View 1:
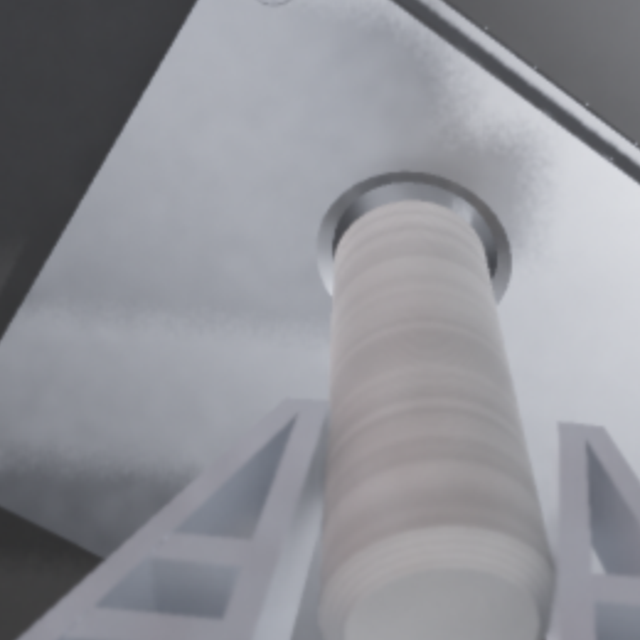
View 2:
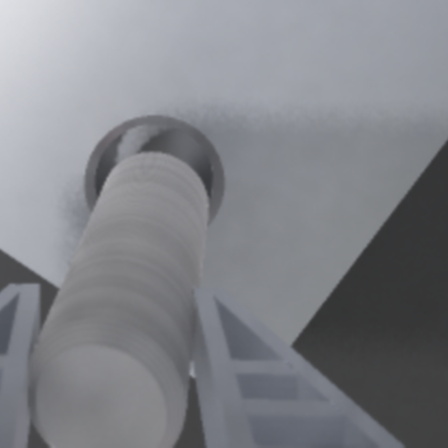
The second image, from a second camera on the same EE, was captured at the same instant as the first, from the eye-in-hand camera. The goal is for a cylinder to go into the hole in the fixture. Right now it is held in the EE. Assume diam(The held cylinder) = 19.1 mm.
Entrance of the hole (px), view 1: [413, 260]
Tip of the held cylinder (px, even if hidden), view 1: [409, 259]
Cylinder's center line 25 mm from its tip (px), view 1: [420, 382]
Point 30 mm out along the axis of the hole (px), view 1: [376, 411]
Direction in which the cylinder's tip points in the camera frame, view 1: [-0.10, -0.52, 0.85]
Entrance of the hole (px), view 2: [154, 183]
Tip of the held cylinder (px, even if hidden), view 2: [156, 198]
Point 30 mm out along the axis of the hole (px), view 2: [166, 266]
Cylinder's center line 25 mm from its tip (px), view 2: [137, 269]
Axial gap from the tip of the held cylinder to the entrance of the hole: 3 mm
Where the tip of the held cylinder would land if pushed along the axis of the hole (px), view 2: [155, 192]
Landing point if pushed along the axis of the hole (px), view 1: [412, 249]

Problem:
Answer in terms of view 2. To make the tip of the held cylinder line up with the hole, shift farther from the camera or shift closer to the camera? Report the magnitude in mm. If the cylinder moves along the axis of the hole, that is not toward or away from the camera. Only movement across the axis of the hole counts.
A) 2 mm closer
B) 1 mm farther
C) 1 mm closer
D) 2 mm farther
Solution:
A

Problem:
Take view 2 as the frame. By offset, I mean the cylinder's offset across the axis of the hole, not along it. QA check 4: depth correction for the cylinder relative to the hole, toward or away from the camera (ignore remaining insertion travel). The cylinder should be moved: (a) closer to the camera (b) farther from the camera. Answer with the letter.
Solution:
a

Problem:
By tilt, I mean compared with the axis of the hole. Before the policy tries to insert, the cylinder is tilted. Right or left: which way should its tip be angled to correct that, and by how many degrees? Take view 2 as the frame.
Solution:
Left, 10 degrees

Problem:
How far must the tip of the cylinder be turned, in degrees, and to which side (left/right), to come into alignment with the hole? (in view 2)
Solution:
10 degrees, left
